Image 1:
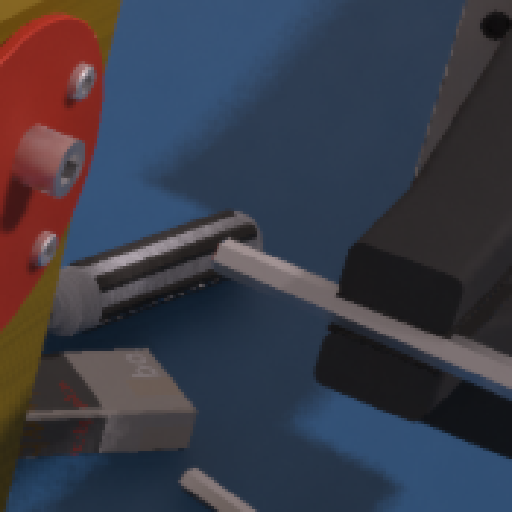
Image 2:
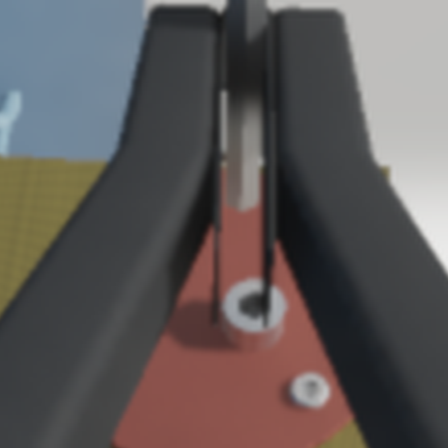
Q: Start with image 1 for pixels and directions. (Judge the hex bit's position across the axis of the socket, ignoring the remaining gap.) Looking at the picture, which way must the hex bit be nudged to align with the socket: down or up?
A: Up
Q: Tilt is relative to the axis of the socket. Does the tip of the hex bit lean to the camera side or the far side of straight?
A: It leans to the far side, by 3°.
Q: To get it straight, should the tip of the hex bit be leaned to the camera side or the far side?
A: Lean it 3° to the camera side.
